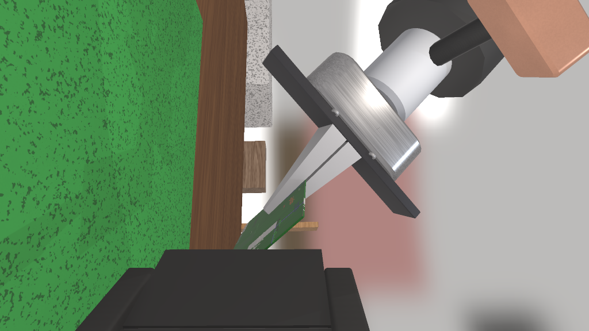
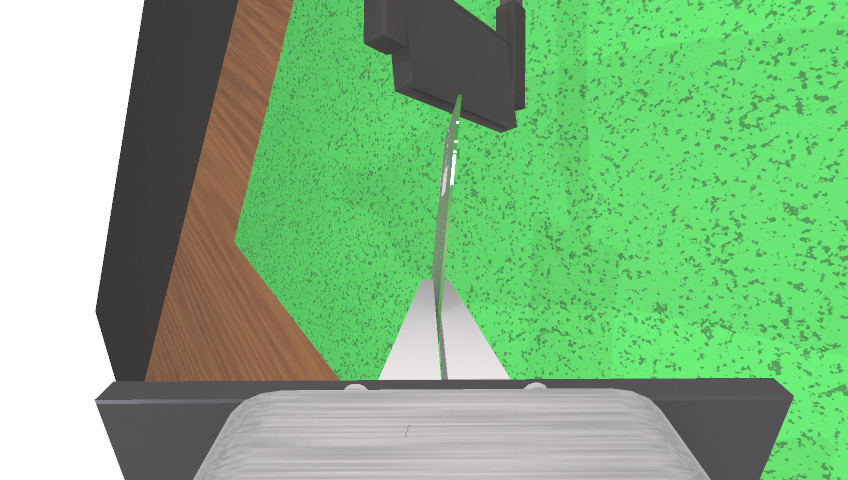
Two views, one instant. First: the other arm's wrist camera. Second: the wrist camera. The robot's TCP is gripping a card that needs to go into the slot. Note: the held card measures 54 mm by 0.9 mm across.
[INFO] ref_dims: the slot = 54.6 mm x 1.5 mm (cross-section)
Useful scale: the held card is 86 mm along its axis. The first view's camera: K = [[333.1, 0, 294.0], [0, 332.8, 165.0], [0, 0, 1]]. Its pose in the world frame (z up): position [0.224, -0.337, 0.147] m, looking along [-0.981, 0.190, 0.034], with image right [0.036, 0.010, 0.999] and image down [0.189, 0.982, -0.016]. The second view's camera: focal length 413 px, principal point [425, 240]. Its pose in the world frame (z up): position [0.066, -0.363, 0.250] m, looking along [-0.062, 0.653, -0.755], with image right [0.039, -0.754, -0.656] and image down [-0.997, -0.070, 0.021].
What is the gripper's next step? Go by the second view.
Tilt the card's tail end 11.8 degrees right and 4.7 degrees toward the camera, pivoting on its leading end. Turn it 43.3 degrees counterclockwise, as seen from its tail end. Shift the card 4.9 mm right and 1.0 mm away from the camera. Then push it straight in.
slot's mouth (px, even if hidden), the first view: [244, 257]
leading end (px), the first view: [254, 259]
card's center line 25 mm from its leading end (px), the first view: [263, 234]
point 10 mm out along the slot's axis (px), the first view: [247, 241]
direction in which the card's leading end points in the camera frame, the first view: [-0.05, 0.19, -0.98]
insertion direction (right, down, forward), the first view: [0.00, 0.39, -0.92]
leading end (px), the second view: [451, 121]
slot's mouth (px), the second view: [464, 111]
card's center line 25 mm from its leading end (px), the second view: [444, 193]
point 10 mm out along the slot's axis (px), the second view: [467, 139]
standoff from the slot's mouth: 3.2 mm
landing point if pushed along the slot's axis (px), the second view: [450, 112]
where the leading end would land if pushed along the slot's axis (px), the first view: [253, 264]
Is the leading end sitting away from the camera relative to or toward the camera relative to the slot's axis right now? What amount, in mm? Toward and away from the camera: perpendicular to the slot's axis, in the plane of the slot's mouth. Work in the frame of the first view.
2.7 mm away
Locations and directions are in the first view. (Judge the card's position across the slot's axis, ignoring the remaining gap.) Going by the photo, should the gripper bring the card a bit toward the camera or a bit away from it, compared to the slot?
A bit toward the camera, 2.7 mm.
